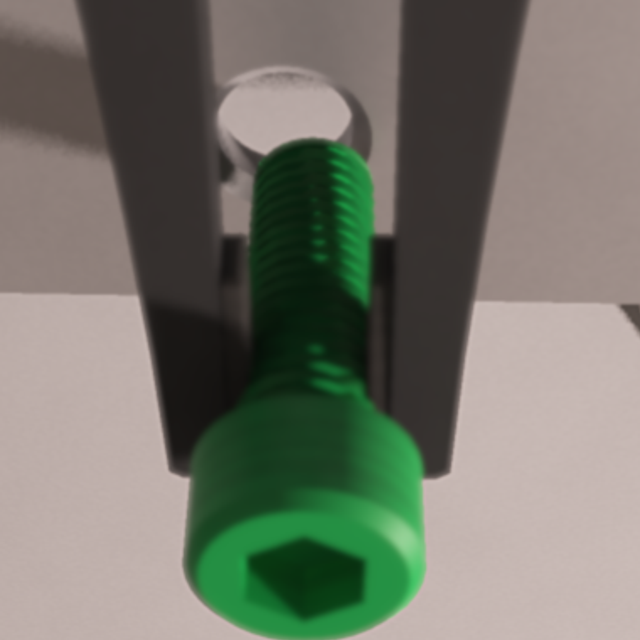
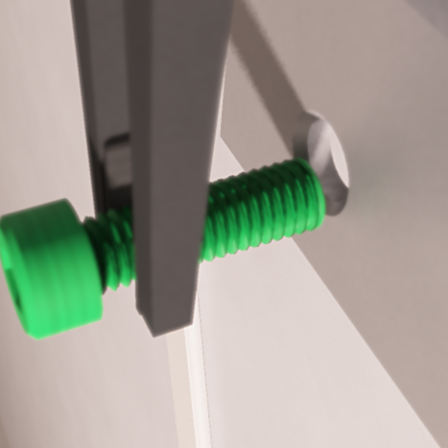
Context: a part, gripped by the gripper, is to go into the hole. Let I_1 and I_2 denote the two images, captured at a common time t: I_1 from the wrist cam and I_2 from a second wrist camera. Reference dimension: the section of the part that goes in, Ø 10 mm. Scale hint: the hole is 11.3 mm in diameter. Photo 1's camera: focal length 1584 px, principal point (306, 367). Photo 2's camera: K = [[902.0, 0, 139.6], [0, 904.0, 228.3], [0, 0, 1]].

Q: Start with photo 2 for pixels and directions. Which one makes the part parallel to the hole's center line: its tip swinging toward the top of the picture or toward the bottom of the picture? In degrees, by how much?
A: 0°
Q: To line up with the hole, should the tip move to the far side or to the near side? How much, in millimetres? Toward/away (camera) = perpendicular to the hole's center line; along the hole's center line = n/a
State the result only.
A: 0.0 mm
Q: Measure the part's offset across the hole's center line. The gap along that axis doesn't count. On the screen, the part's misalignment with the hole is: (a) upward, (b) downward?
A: (b) downward
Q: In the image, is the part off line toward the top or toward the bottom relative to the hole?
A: Toward the bottom
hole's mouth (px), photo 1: (284, 140)
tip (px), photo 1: (312, 183)
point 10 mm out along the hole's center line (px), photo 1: (280, 219)
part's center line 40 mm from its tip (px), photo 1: (303, 579)
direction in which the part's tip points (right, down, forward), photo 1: [0.02, -0.71, 0.70]
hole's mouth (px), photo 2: (319, 163)
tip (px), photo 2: (307, 192)
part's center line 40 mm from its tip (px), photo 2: (11, 279)
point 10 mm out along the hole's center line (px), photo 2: (250, 183)
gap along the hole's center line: 2.8 mm
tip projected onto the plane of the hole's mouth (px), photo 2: (326, 187)
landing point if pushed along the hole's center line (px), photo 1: (313, 161)
